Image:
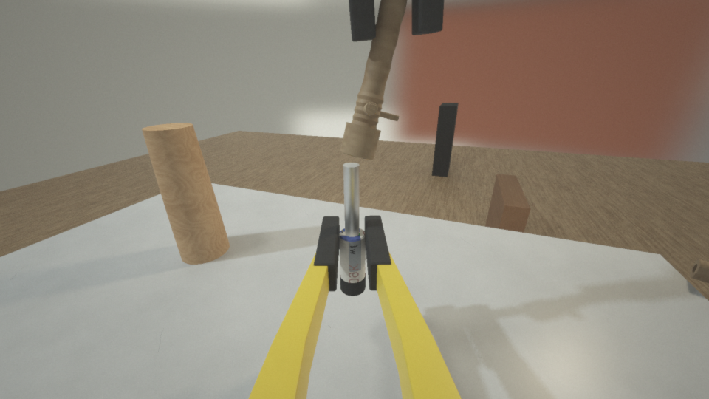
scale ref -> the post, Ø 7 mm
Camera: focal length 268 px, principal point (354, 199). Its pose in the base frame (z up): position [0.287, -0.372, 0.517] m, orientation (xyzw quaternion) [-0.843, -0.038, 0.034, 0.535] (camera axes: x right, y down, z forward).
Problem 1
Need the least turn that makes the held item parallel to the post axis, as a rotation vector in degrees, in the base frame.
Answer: [11, -13, 0]
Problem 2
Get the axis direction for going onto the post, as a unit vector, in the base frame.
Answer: [-0.01, 0.00, -1.00]
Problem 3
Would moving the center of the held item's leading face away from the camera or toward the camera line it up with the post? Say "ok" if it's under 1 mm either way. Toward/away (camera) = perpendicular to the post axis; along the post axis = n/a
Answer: Away
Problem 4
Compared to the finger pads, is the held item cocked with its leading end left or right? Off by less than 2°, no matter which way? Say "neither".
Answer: Left
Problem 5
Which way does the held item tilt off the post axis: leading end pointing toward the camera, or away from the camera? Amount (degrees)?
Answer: Toward, 10°
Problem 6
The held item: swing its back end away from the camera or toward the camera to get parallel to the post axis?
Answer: Toward
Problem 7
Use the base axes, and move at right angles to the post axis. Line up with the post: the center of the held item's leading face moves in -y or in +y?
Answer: +y
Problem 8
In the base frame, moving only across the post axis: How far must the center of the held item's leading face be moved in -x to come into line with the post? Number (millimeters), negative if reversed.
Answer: 2.7
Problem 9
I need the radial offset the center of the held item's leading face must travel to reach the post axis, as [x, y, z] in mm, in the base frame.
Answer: [-2.7, 2.3, 0.0]
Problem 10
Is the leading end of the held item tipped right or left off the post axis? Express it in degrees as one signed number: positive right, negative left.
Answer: -14
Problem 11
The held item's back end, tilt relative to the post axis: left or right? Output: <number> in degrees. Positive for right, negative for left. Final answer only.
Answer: 14
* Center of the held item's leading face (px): (356, 155)
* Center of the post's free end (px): (351, 164)
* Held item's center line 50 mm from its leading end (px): (388, 24)
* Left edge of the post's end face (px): (343, 164)
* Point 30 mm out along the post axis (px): (350, 91)
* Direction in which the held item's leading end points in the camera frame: [-0.23, 0.94, 0.26]
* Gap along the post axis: 5.0 mm
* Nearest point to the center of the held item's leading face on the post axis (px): (351, 153)
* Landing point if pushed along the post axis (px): (356, 166)
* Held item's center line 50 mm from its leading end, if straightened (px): (356, 13)
